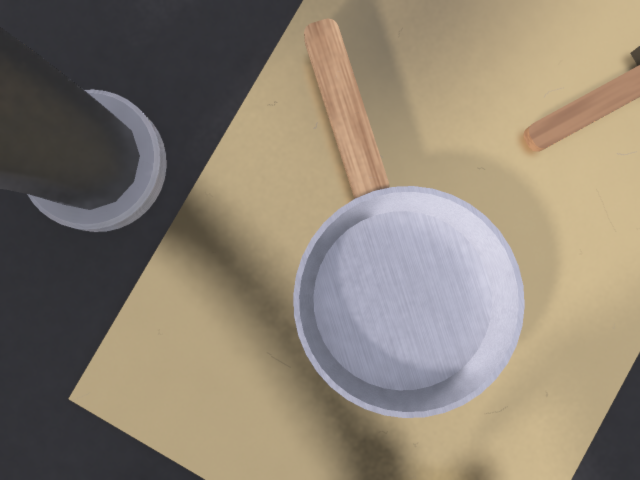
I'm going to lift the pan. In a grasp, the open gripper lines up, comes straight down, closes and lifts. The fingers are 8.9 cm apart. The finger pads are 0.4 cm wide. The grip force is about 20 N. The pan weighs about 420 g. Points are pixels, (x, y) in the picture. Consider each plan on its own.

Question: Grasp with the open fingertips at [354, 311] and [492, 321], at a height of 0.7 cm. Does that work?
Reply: No

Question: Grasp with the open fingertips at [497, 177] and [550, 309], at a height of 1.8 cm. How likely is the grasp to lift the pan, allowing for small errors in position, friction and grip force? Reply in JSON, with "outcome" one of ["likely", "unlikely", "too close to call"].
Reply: {"outcome": "unlikely"}

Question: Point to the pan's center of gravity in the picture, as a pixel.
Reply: [399, 285]
